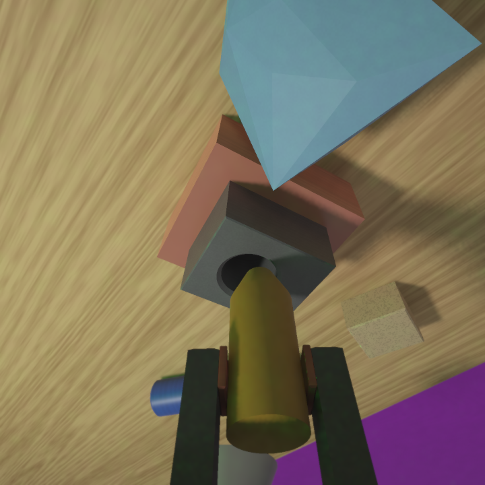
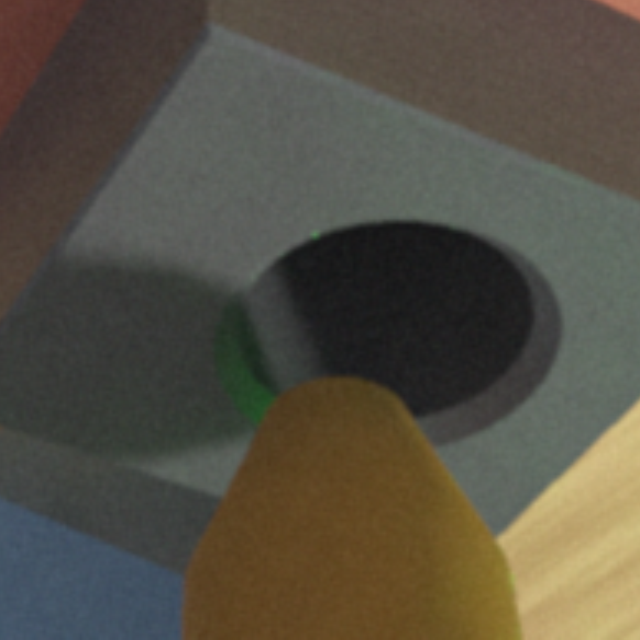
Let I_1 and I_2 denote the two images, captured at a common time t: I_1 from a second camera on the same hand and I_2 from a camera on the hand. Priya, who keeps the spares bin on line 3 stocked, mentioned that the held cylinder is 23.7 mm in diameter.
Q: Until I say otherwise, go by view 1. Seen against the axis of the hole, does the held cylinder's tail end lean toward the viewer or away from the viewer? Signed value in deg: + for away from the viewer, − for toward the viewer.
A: 0.0
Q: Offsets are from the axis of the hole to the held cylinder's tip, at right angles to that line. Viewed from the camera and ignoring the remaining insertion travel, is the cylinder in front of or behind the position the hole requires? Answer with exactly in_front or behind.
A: in_front
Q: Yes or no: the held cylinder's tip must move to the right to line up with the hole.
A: no
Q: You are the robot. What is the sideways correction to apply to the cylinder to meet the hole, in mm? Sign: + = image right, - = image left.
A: -4.4 mm
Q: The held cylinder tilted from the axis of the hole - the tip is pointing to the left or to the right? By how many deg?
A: left, 2.0°
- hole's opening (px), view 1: [248, 278]
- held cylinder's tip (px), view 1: [259, 277]
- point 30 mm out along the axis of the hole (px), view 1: [247, 335]
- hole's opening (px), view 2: [387, 345]
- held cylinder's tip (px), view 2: [335, 425]
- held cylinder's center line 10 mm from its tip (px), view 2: [343, 538]
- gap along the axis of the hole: 4.0 mm
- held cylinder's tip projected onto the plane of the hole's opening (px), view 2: [331, 383]
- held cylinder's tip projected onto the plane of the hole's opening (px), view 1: [259, 270]
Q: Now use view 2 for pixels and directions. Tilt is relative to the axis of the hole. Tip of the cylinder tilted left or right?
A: Right
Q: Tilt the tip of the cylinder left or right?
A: Left
